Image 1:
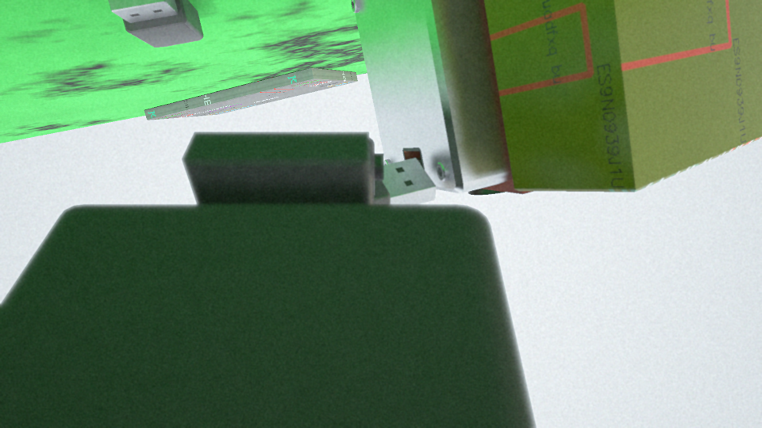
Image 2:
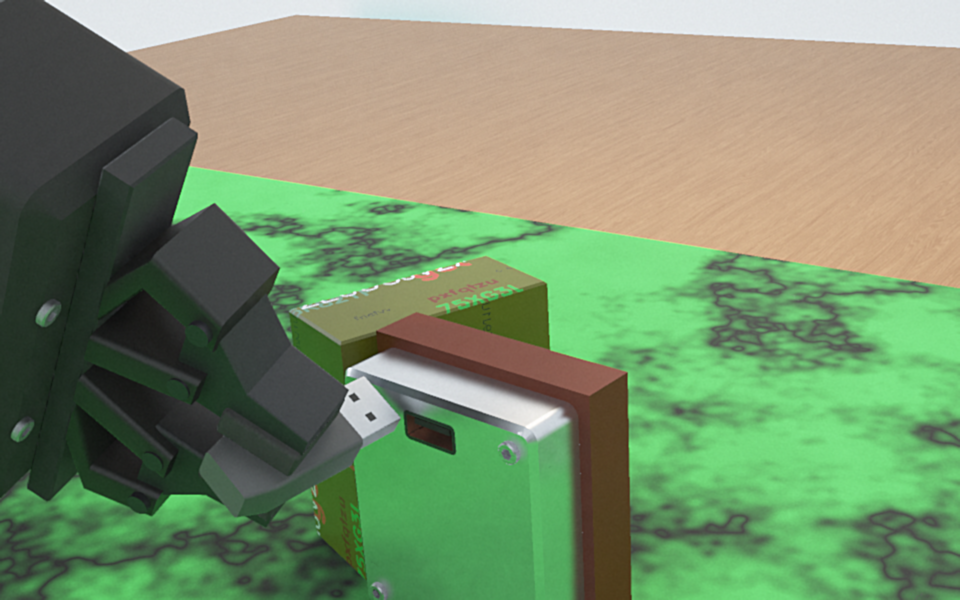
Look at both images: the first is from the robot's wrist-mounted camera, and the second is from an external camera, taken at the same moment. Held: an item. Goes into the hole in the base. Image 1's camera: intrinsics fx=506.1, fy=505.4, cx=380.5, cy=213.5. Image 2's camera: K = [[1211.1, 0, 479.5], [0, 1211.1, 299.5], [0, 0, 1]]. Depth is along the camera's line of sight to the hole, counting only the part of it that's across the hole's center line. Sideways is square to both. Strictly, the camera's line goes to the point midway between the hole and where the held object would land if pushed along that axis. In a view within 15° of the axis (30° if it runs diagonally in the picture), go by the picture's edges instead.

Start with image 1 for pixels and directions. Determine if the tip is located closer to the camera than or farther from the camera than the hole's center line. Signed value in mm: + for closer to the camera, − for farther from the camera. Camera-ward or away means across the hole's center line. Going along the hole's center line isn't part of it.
11
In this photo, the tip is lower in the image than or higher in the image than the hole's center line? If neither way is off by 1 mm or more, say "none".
Lower
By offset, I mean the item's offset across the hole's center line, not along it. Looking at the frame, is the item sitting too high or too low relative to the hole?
Too low
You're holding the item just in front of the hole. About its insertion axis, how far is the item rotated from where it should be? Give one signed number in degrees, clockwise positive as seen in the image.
+35°
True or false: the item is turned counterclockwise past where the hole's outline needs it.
False
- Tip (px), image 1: x=425, y=178
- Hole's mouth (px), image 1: x=413, y=159
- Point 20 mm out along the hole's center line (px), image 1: x=341, y=176
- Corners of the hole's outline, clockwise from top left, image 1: x=403, y=150, x=420, y=150, x=423, y=169, x=407, y=167
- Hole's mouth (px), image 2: x=429, y=432
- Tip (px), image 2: x=379, y=403
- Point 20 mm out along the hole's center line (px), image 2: x=356, y=473
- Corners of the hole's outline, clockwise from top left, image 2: x=406, y=413, x=451, y=429, x=453, y=451, x=408, y=434
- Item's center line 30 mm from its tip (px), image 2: x=263, y=463
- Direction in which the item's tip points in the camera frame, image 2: [0.66, -0.31, 0.69]
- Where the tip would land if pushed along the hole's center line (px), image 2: x=386, y=399
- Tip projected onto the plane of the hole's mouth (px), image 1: x=433, y=176
